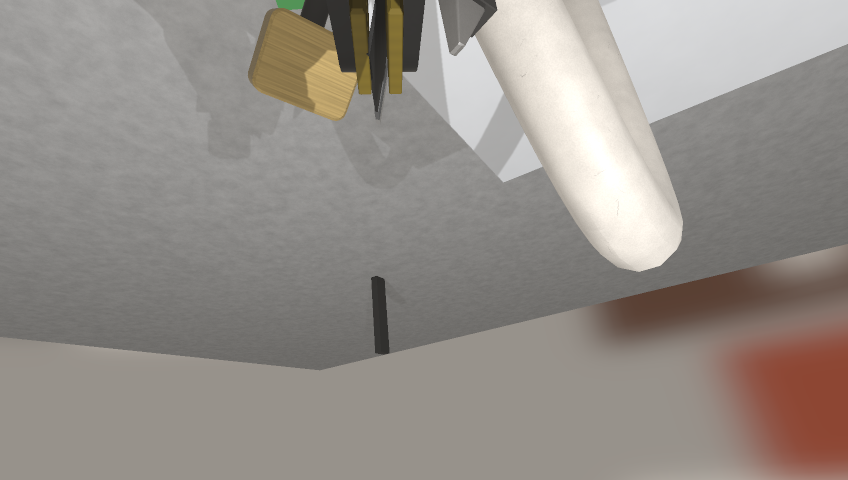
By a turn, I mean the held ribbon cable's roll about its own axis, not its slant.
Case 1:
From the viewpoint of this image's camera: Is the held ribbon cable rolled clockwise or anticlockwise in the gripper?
clockwise
